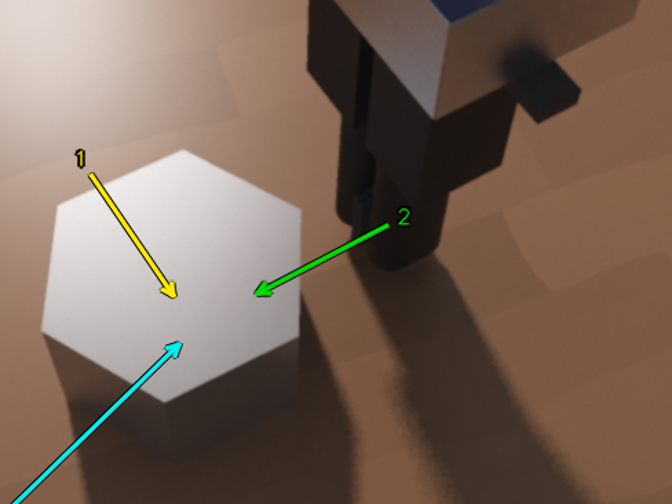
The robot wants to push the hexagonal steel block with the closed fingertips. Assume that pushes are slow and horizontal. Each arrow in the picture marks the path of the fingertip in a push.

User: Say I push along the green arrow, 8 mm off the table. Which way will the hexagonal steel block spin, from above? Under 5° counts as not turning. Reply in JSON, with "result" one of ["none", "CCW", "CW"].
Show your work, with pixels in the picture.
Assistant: The push goes from (386, 225) to (257, 293).
In the picture, it goes mostly left.
The center of mass is at (180, 307). Projected to the push's height, it's at (183, 330).
The push's line passes through the center of mass.
Pushing left, through the center of mass, slides it with almost no turn.
Answer: {"result": "none"}
